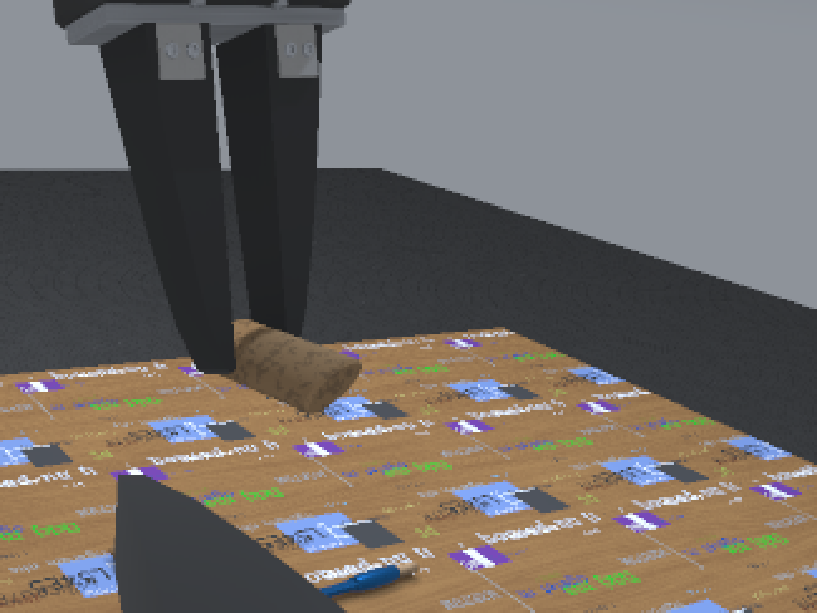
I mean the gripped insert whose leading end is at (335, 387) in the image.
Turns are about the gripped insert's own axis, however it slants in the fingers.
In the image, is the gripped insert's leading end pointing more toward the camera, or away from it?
Toward
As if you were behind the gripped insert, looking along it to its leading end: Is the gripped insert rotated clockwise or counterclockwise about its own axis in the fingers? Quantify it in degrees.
27.9° clockwise
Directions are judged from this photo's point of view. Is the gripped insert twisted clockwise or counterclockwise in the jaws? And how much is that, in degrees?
27.9° counterclockwise
